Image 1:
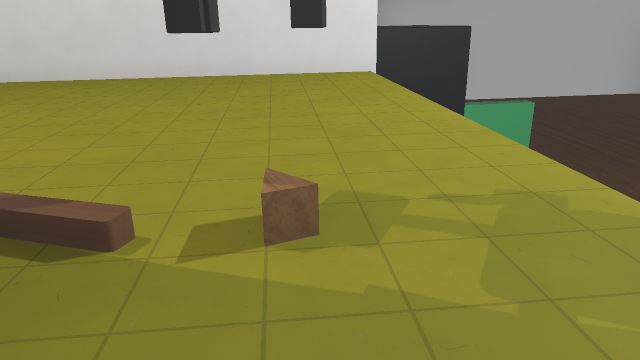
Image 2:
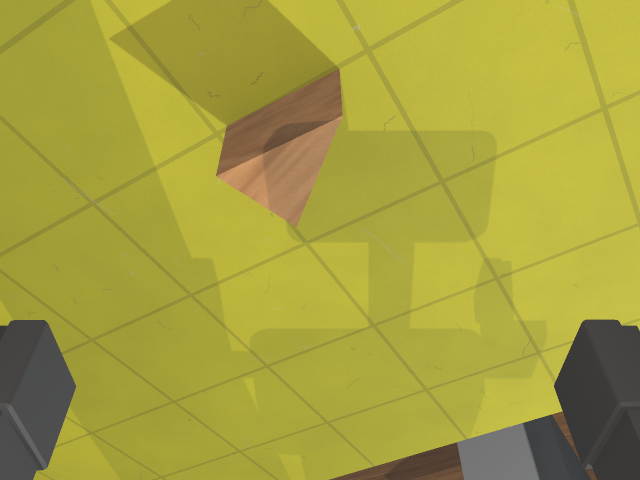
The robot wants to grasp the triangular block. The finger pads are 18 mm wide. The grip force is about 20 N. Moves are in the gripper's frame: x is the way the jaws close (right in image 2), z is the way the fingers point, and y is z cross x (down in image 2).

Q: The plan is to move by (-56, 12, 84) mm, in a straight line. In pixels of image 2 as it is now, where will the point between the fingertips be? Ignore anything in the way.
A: (132, 159)

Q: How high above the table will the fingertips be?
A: 22 mm

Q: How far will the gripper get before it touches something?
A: About 93 mm
